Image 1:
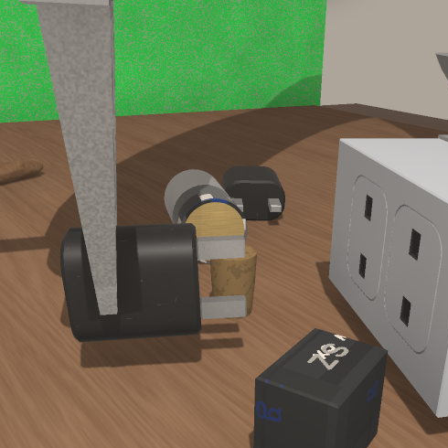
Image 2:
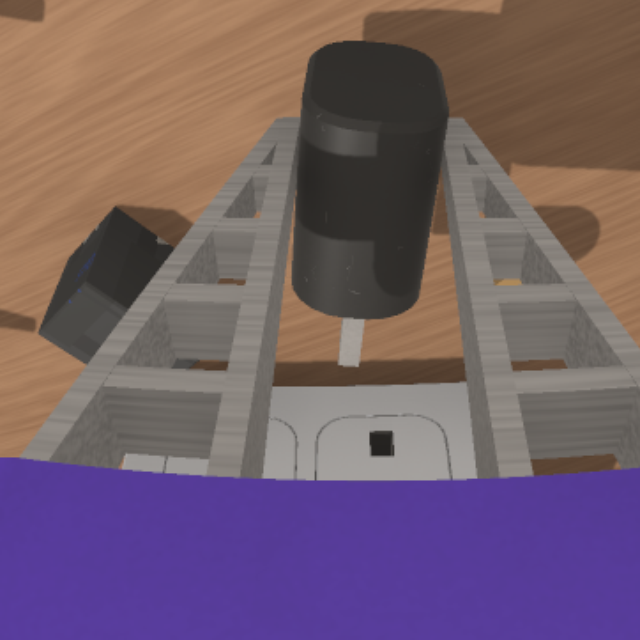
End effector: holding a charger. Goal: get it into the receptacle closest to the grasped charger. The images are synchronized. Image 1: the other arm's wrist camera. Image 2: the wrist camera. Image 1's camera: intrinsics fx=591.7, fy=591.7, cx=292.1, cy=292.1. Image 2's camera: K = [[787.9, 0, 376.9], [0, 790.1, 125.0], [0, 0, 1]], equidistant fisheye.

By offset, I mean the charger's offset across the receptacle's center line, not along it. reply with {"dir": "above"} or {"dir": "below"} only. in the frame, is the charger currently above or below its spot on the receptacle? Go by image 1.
{"dir": "below"}
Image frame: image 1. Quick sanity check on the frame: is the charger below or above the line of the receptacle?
Below
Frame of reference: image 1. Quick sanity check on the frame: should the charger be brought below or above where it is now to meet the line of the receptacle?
Above
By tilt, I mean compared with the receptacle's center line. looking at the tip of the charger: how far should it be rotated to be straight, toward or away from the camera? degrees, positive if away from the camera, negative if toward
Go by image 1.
+6°
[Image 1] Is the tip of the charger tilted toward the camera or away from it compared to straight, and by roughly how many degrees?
Toward the camera, 6°
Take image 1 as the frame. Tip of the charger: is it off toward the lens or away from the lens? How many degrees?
Toward the lens, 6°
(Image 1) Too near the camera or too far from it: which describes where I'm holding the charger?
Too near the camera.
